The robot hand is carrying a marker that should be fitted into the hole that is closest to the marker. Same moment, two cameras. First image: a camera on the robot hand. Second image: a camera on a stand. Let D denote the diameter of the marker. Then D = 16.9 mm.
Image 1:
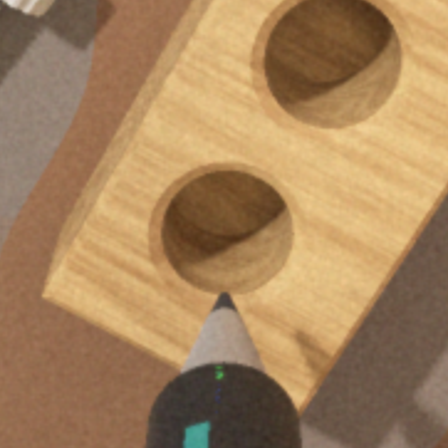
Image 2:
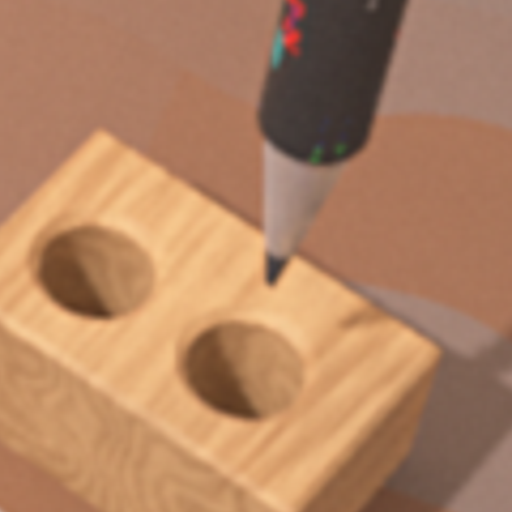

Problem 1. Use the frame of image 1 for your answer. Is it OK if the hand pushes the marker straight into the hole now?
Yes. It's lined up and straight, so push it straight in.
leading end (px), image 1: (224,297)
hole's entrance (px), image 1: (227,238)
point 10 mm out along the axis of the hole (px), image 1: (227,262)
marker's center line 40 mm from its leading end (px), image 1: (223,432)
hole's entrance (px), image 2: (246,362)
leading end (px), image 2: (270,283)
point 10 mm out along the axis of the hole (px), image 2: (255,326)
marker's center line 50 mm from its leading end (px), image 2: (325,76)
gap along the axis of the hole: 21.9 mm
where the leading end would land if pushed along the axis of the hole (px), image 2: (249,365)
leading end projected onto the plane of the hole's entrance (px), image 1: (225,242)
